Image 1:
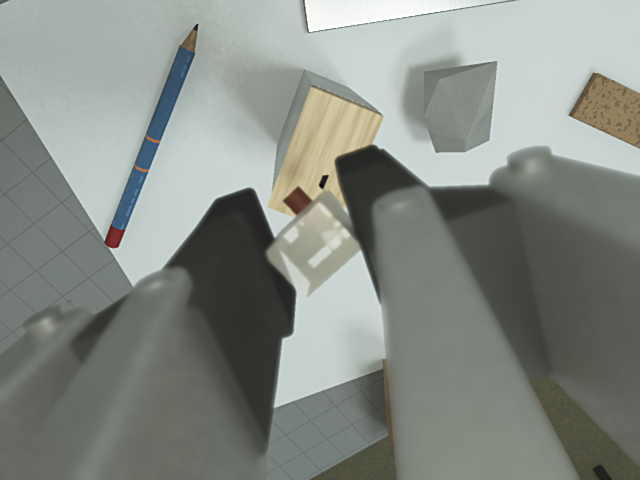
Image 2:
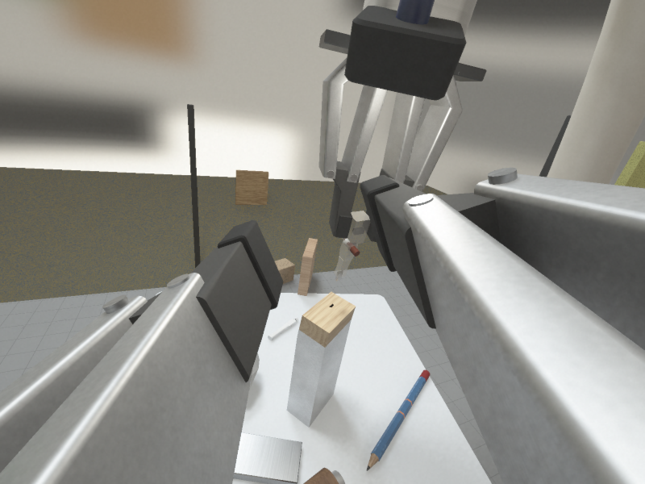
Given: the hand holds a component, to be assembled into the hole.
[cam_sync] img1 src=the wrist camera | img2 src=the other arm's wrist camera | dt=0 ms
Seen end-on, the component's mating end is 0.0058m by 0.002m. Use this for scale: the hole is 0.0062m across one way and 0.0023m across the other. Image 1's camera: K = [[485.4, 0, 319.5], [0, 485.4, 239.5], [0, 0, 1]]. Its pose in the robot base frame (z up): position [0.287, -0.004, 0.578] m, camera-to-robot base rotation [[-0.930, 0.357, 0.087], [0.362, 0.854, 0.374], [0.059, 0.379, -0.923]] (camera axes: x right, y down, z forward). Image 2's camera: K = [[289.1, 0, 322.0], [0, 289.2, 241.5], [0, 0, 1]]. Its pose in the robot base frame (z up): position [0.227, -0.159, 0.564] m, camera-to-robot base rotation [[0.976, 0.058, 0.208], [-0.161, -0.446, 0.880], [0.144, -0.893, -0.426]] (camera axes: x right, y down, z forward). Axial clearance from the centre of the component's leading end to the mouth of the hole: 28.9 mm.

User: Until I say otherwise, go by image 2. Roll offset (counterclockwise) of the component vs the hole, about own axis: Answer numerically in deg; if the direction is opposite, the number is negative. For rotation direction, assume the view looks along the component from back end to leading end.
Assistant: -25
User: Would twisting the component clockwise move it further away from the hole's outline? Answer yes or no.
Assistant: Yes
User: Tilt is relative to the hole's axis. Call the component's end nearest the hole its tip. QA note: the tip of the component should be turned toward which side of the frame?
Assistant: Right
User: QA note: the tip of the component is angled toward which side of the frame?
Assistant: Left
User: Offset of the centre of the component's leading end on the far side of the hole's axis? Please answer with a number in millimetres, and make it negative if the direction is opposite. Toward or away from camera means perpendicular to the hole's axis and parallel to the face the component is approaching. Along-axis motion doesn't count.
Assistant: 0
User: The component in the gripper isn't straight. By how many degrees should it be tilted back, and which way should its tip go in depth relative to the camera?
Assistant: 9°, tip toward the camera
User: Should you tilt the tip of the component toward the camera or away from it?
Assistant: toward
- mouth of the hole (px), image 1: [323, 181]
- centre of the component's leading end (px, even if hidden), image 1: [326, 204]
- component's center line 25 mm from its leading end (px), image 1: [323, 216]
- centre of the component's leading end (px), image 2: [337, 279]
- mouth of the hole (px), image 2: [331, 305]
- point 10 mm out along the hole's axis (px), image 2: [334, 297]
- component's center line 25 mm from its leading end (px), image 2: [345, 258]
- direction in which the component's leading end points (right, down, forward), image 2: [-0.21, 0.78, 0.59]
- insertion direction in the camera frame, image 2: [-0.21, 0.86, 0.46]
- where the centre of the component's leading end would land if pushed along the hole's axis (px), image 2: [330, 305]
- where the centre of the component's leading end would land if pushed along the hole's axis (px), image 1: [326, 182]
